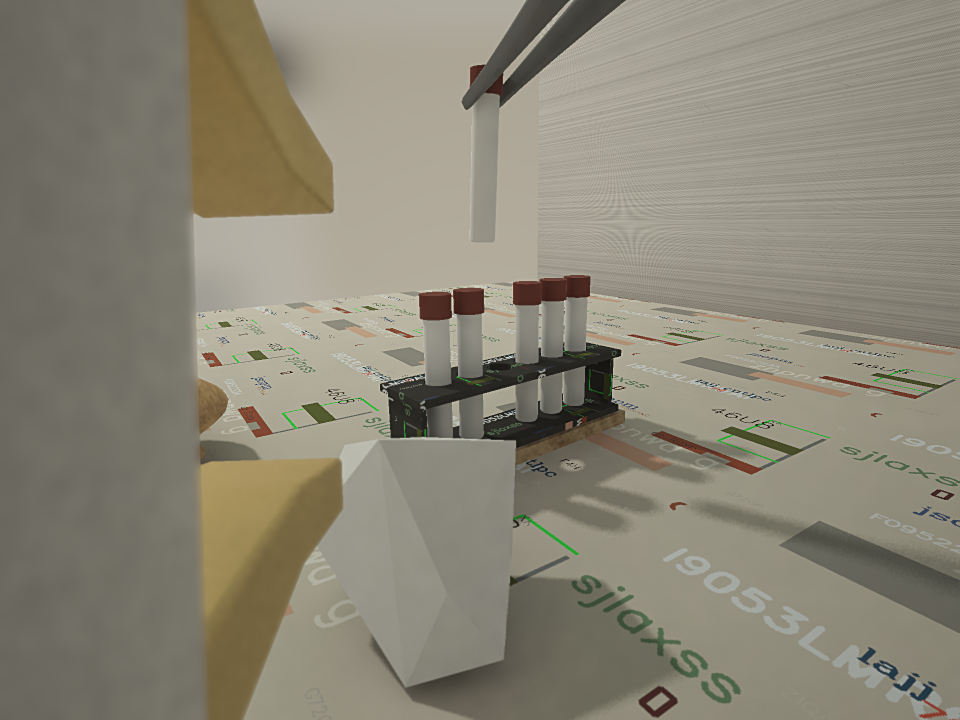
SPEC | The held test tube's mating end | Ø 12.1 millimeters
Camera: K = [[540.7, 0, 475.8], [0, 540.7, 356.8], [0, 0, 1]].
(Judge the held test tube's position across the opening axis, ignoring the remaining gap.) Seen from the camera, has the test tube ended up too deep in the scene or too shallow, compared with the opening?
Too shallow

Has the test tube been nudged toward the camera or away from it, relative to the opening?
Toward it

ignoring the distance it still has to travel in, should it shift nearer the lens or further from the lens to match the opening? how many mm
further from the lens, 3.2 mm

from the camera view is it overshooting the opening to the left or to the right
to the left

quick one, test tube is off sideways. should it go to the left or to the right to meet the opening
to the right

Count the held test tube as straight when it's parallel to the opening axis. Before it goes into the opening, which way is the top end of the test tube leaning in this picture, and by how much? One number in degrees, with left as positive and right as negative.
-2°

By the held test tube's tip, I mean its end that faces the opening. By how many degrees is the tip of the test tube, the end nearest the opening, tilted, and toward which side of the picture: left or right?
2° to the left

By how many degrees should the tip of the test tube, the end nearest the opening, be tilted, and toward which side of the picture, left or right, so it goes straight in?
2° to the right
